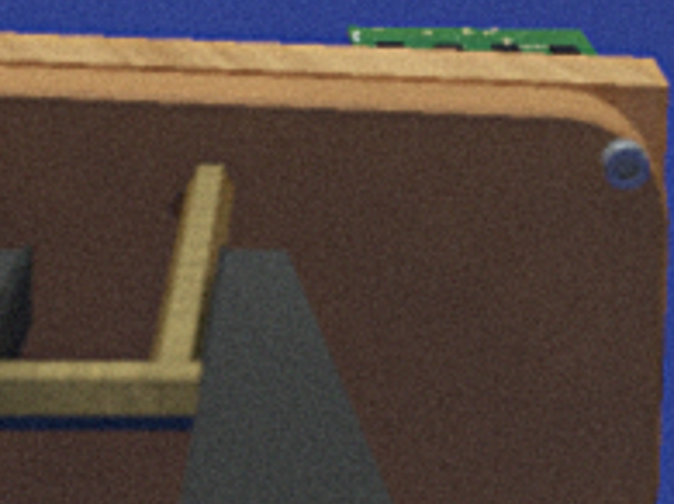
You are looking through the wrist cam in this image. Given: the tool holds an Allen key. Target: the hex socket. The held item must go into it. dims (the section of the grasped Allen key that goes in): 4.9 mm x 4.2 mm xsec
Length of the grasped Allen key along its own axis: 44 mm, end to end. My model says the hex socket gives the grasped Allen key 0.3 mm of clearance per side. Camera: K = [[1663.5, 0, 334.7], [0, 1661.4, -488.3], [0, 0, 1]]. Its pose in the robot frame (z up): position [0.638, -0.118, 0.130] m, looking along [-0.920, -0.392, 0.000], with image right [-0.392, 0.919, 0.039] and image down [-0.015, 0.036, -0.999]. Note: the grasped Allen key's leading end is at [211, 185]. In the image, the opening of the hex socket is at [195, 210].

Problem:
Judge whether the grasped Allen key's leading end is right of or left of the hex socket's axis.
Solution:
right
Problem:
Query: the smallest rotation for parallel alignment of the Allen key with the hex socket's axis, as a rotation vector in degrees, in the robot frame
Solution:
[0, 0, 0]
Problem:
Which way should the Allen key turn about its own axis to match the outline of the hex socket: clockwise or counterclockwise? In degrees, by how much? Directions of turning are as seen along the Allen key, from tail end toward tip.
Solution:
2° clockwise
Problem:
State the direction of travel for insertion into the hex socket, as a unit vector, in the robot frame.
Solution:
[-0.92, -0.39, 0.00]
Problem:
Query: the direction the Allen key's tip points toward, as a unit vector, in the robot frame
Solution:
[-0.92, -0.39, 0.00]
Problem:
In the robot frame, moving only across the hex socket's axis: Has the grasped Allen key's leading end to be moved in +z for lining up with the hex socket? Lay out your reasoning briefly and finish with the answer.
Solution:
Move right ≈ -1.2 mm, along [-0.39, 0.91, -0.15]
Move away from the camera ≈ 8.0 mm, along [0.06, -0.14, -0.99]
z: -1.2 × -0.15 + 8.0 × -0.99 = -7.7 mm
Answer: no
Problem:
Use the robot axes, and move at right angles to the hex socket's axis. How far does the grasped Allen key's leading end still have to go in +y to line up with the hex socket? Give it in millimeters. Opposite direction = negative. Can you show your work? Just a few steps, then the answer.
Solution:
Move right ≈ -1.2 mm, along [-0.39, 0.91, -0.15]
Move away from the camera ≈ 8.0 mm, along [0.06, -0.14, -0.99]
y: -1.2 × 0.91 + 8.0 × -0.14 = -2.2 mm
Answer: -2.2
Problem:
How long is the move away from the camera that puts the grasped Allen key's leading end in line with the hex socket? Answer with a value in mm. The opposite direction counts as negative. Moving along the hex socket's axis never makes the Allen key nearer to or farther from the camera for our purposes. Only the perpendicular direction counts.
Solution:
8.0
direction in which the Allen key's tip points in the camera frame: [0.00, 0.00, 1.00]
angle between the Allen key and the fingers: 0°
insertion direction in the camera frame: [0.00, 0.00, 1.00]
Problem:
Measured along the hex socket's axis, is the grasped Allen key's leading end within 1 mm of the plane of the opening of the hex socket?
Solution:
no
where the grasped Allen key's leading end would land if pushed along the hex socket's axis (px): [219, 142]
